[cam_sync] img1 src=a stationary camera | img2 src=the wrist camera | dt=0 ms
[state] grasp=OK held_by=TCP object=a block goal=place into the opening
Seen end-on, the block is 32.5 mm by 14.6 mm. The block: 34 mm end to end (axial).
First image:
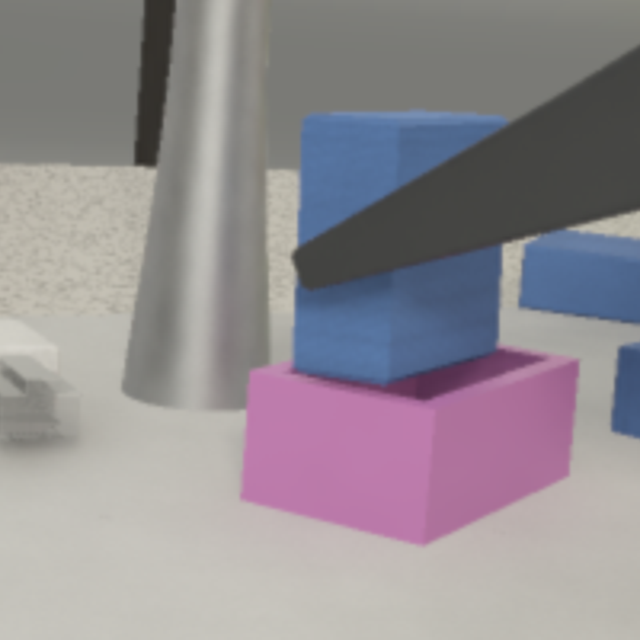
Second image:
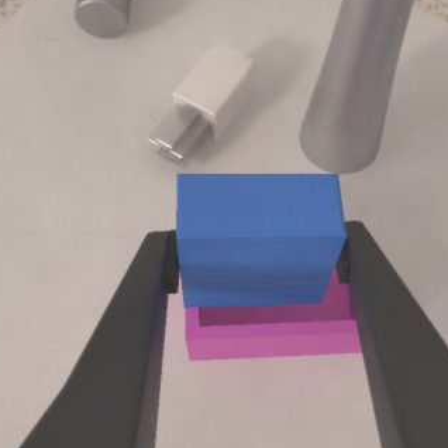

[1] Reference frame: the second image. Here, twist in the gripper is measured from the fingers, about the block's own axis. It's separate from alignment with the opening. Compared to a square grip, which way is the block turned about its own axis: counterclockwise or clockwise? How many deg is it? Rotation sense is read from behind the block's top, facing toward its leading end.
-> 0 deg
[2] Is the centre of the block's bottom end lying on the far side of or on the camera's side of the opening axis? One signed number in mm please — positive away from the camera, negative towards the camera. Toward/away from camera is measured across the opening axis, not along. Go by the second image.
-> -1
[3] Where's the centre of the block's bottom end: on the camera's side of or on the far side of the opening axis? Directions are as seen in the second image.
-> camera's side
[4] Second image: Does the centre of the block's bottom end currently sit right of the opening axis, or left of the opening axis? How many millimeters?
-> 7 mm left
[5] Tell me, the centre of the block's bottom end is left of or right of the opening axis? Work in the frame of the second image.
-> left
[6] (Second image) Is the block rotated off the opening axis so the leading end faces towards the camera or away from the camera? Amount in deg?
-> 3 deg towards
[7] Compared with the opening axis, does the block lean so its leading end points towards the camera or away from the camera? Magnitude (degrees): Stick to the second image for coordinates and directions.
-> 3 deg towards
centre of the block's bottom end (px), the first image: (398, 364)
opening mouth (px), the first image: (422, 364)
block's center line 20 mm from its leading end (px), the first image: (405, 220)
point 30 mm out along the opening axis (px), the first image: (440, 154)
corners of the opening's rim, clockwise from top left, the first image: (282, 371), (421, 333), (551, 358), (424, 401)
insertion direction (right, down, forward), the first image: [-0.08, 0.99, 0.12]
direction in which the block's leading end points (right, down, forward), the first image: [-0.04, 1.00, 0.08]
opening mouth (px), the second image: (280, 280)
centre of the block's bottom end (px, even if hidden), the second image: (252, 279)
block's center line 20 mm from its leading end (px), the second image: (256, 238)
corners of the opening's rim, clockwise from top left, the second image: (197, 242), (354, 238), (364, 319), (199, 326)
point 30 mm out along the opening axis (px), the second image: (291, 223)
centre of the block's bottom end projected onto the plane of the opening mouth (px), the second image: (251, 281)
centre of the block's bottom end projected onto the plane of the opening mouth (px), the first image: (398, 371)
